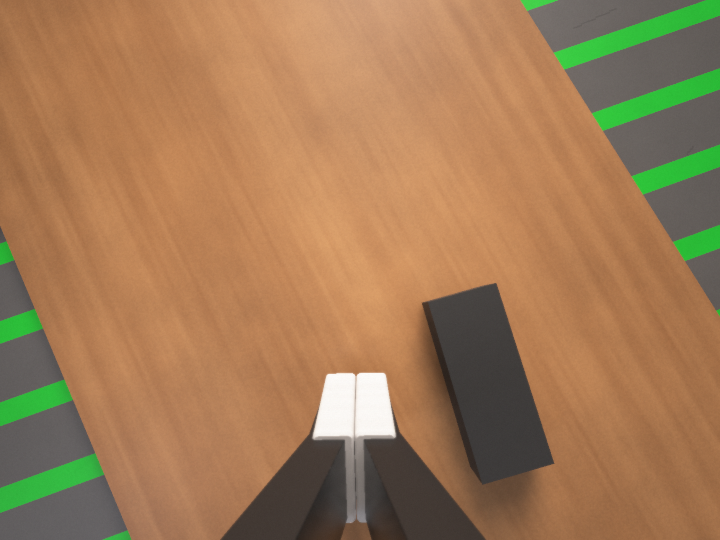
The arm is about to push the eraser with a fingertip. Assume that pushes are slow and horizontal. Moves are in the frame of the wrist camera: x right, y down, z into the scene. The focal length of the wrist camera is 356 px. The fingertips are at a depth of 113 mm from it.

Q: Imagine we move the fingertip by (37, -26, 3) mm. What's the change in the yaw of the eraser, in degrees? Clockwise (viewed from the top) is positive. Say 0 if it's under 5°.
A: 24

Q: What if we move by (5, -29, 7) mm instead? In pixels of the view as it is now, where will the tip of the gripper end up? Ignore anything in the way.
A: (370, 311)
